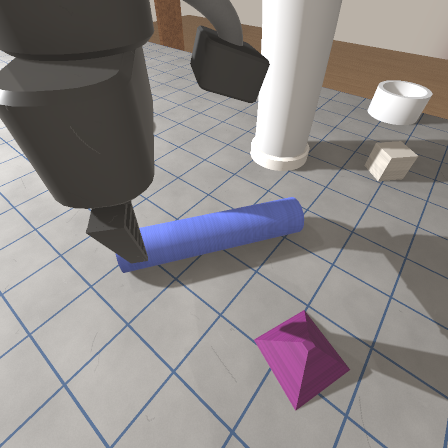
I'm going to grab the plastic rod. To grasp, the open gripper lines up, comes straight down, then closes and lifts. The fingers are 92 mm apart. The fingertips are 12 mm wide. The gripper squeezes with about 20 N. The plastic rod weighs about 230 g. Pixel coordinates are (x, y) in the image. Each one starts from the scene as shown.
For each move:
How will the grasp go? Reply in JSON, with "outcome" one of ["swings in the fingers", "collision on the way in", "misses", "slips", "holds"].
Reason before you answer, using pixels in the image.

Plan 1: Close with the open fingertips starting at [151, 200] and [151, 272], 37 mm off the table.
Way in: clear.
The fingers overlap it by 4 mm from their tips.
They meet a corner or a slope.
That's too steep for friction to hold.
Answer: {"outcome": "slips"}

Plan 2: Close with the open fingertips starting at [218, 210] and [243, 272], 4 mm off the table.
Way in: clear.
The fingers overlap it by 37 mm from their tips.
Width at the pads: 40 mm
Once gripped, the pads press on it head-on.
Weight: about 230 g
Center of mass: [213, 232], 18 mm horizontally from the middle of where it's gripped
The pads can hold that.
Answer: {"outcome": "holds"}
